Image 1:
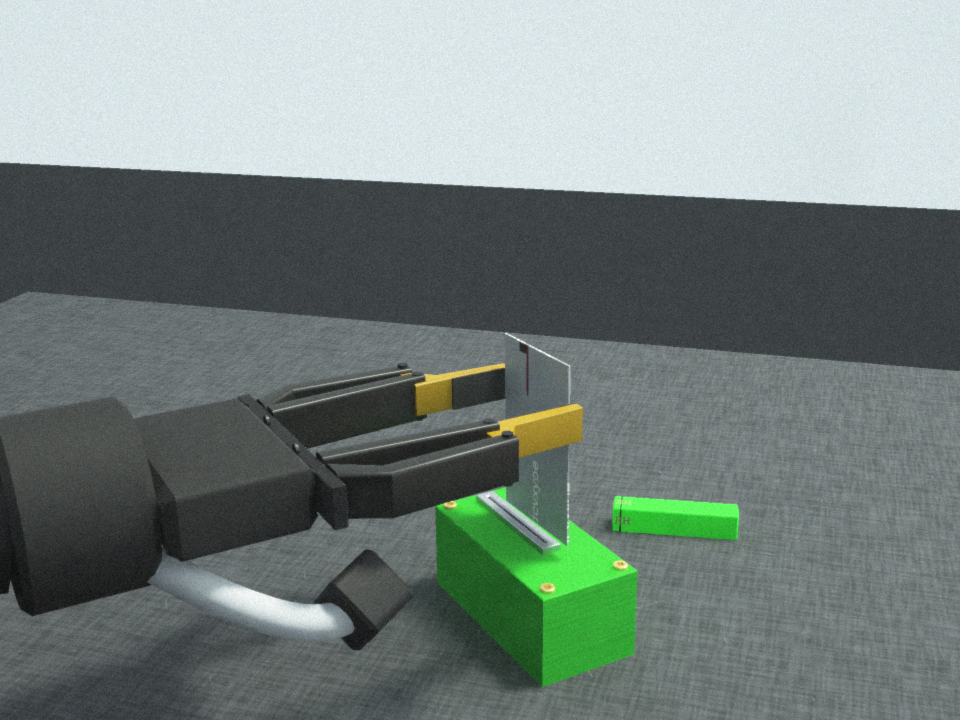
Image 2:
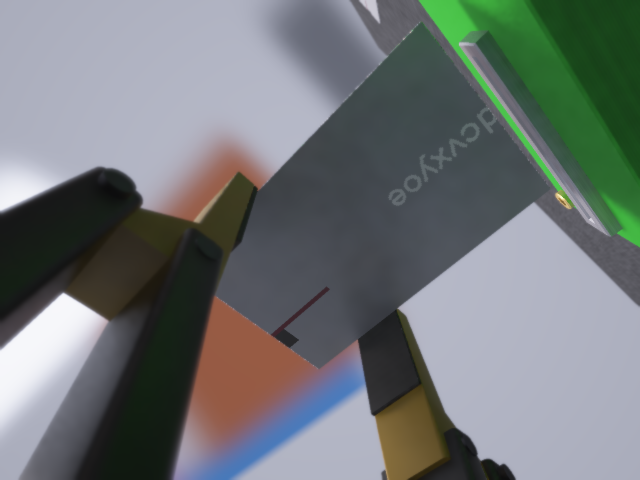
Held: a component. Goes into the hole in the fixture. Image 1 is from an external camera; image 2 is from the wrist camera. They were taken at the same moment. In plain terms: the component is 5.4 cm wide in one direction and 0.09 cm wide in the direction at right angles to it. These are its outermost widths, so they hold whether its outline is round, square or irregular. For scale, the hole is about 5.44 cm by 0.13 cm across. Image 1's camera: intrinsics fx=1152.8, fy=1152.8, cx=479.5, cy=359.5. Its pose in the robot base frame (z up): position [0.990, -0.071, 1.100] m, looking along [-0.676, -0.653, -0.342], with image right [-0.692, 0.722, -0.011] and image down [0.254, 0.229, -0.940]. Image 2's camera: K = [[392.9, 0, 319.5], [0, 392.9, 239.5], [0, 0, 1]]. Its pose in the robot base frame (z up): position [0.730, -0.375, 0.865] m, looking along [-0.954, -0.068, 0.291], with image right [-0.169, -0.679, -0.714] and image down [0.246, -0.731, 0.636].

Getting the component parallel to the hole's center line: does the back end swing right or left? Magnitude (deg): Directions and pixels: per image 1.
0°

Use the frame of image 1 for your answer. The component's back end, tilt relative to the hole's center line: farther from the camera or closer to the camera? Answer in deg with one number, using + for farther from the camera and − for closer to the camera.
1

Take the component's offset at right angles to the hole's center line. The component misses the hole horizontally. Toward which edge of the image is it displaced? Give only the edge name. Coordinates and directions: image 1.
right

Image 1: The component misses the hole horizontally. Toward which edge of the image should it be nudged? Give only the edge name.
left

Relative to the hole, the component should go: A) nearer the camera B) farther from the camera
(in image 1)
B

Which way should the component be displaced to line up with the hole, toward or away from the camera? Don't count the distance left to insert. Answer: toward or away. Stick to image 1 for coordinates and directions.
away
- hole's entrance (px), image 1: [516, 518]
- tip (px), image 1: [536, 522]
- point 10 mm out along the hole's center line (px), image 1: [516, 499]
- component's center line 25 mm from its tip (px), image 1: [536, 474]
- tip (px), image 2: [492, 112]
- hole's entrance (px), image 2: [539, 147]
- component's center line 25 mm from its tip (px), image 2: [410, 185]
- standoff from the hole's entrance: 3.1 mm
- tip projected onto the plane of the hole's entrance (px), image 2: [503, 103]
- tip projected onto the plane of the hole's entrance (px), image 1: [536, 528]

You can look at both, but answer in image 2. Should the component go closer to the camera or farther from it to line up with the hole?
Farther
